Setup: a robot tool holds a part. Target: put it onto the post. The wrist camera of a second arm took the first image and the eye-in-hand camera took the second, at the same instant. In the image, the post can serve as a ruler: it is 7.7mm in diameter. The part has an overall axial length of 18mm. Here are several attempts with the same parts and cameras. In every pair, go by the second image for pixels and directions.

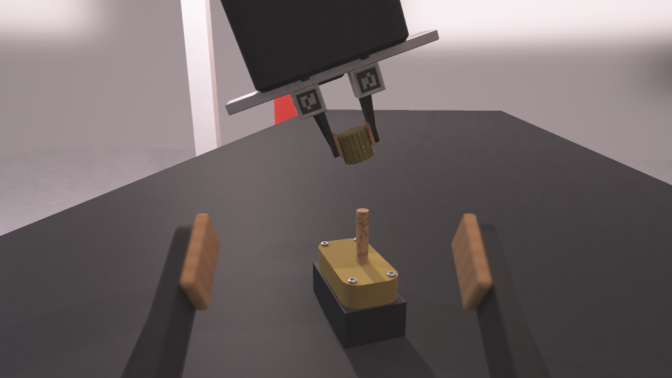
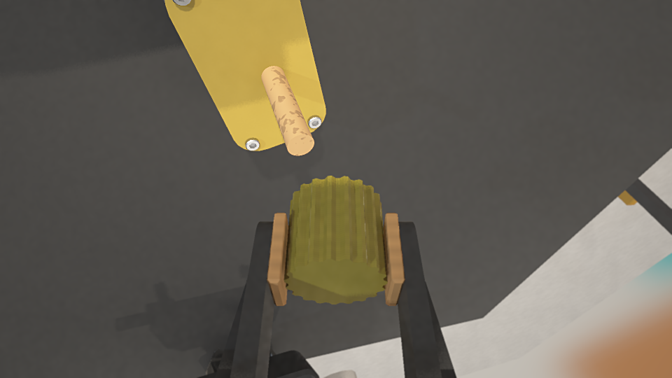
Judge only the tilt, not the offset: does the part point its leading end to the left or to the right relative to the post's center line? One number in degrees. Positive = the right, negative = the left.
18.5
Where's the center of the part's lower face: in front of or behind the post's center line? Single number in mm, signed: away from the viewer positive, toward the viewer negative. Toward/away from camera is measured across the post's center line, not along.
-10.4
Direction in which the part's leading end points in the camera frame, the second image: [0.00, -0.78, 0.62]

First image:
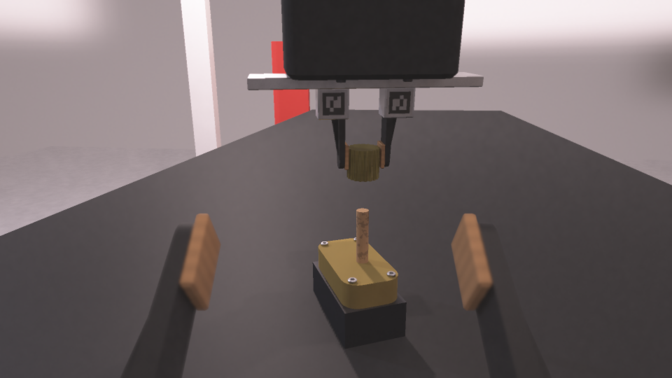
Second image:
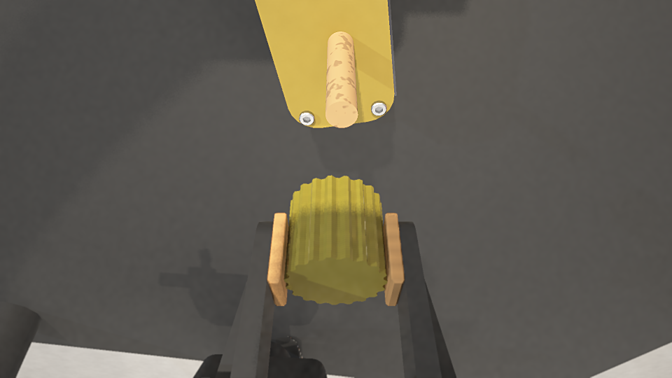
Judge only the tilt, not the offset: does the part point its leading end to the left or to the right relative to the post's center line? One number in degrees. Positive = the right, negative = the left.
0.0
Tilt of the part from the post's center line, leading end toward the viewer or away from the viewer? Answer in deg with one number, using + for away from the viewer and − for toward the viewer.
-3.5
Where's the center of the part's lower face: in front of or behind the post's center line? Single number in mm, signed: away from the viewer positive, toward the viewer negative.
6.2
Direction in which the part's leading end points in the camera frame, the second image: [0.00, -0.77, 0.63]
